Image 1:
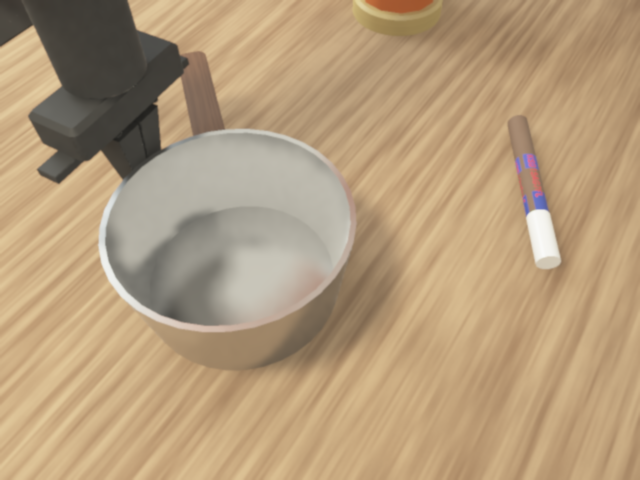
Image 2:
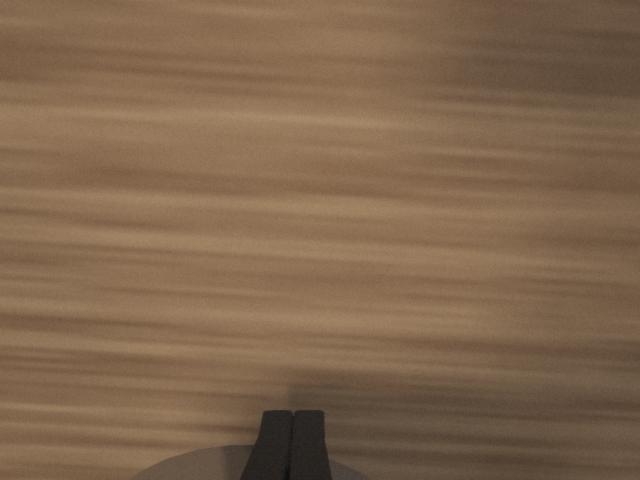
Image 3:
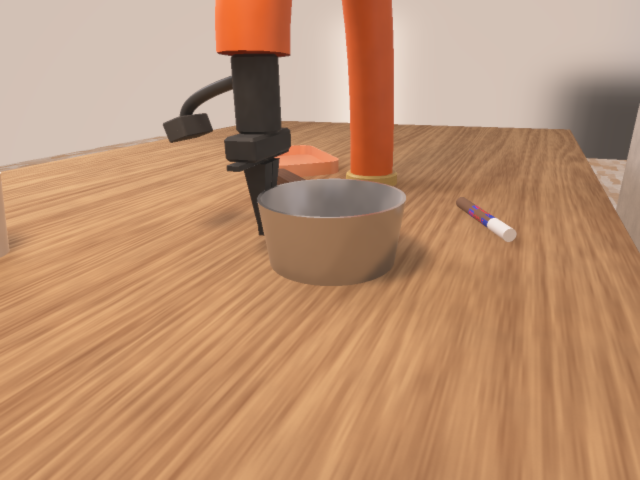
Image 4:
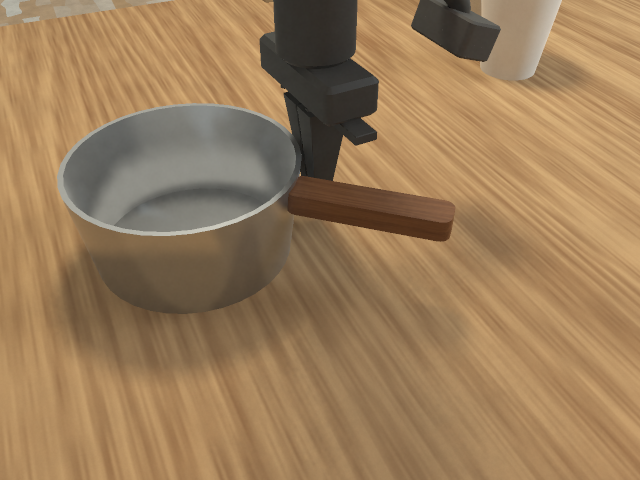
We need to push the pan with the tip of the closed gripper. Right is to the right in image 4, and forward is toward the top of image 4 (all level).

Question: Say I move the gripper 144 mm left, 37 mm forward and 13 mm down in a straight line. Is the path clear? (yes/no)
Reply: no
